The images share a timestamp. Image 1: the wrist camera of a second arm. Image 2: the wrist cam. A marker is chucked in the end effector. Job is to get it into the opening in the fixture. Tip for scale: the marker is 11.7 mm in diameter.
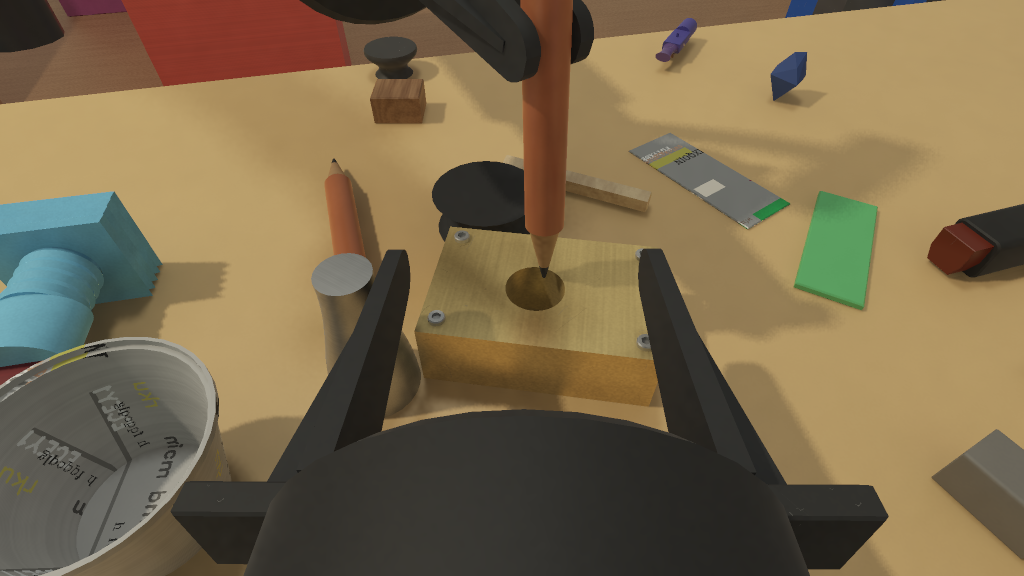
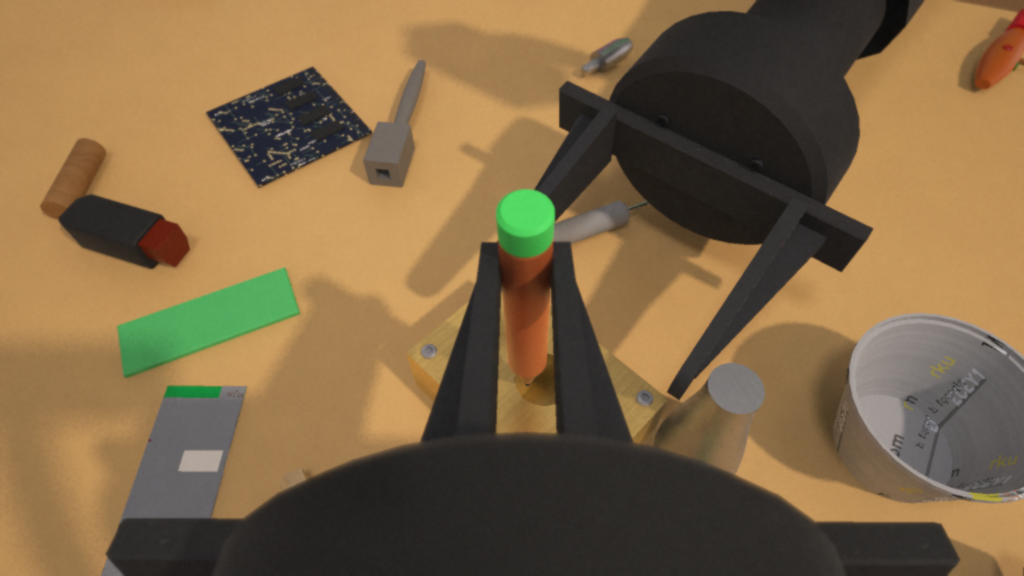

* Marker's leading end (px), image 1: (543, 276)
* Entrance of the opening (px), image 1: (535, 288)
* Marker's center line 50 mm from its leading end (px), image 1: (545, 134)
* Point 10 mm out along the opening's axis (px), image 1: (536, 265)
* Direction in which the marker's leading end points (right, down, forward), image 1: [0.03, 0.73, 0.68]
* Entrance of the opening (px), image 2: (543, 378)
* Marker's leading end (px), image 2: (527, 384)
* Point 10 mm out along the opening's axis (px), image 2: (544, 364)
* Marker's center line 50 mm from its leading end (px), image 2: (526, 314)
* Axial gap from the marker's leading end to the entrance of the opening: 0 mm
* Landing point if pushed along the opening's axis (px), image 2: (527, 385)
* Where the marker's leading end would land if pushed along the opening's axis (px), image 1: (543, 277)

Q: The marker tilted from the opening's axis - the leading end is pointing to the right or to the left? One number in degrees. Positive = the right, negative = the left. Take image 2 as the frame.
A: 0

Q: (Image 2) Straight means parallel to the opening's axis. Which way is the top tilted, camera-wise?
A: Toward the camera.

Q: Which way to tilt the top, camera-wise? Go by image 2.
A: Away from the camera.

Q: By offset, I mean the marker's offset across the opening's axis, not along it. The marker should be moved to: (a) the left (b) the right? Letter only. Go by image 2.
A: b

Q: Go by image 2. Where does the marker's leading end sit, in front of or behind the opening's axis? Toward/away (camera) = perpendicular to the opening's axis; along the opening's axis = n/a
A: In front

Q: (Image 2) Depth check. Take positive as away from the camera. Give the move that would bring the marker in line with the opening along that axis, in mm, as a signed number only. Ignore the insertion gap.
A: +2
